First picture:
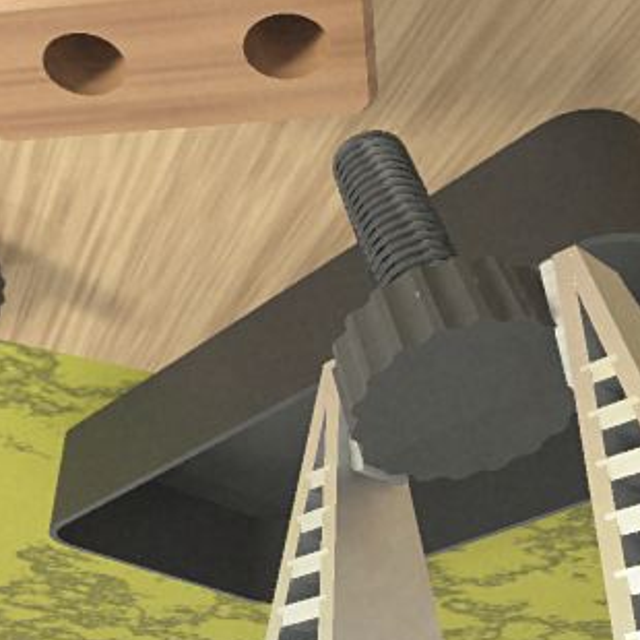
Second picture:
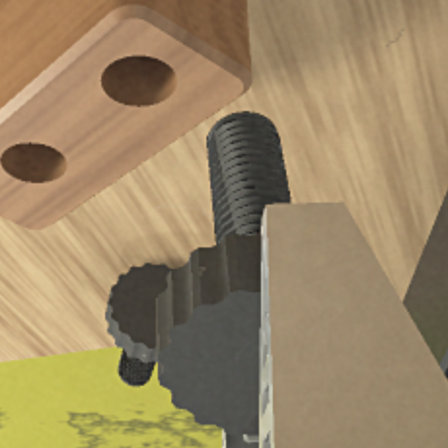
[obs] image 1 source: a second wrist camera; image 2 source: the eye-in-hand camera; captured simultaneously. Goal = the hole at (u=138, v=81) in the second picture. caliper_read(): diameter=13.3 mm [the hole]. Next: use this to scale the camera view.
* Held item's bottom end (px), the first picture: [368, 160]
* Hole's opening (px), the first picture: [286, 47]
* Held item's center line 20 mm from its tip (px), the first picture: [405, 246]
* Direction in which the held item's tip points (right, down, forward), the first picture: [-0.15, -0.62, 0.77]
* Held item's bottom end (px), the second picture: [242, 139]
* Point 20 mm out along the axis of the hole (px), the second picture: [136, 175]
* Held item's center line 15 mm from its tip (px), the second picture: [250, 197]
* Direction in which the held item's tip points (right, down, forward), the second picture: [0.07, -0.62, 0.78]
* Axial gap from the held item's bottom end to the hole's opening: 12 mm
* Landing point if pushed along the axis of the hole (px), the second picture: [239, 82]
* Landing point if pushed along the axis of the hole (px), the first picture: [365, 102]

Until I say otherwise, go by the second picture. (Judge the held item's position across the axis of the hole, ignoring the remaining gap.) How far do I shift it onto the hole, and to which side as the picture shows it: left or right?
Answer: 17 mm to the left

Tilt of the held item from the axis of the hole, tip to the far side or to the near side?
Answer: Far side

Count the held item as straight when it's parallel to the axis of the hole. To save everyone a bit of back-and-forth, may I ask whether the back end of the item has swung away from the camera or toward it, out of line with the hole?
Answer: Toward

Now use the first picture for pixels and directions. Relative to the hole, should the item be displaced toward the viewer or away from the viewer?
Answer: Toward the viewer
